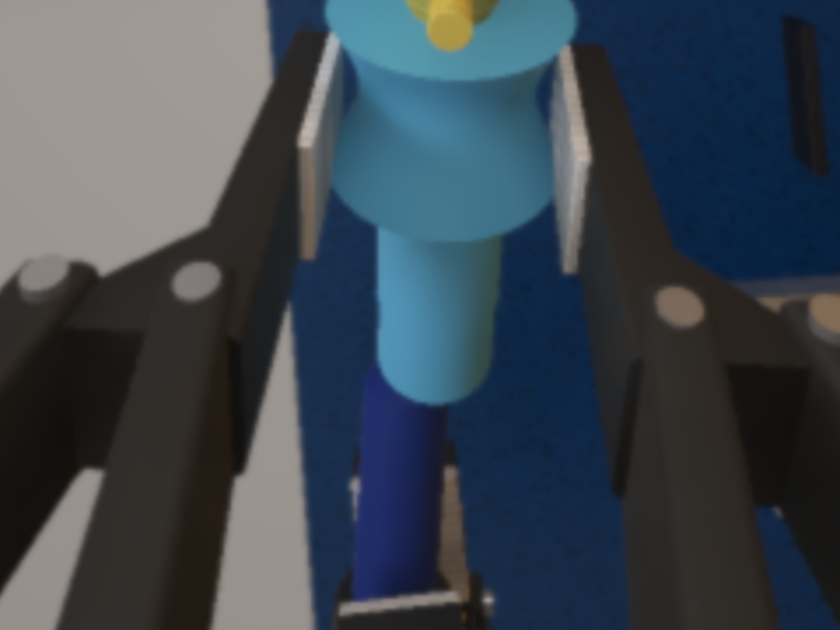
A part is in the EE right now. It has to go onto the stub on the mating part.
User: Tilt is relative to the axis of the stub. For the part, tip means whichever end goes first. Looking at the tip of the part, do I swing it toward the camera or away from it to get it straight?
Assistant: Toward
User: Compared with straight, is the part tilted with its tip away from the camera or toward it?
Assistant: It's tilted with its tip away from the camera.
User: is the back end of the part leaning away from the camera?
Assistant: no
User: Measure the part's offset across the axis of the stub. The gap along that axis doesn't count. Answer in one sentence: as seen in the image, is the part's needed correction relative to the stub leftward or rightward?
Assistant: Its needed correction is leftward.
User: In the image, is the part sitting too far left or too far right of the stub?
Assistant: Right
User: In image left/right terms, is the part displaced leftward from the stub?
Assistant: No
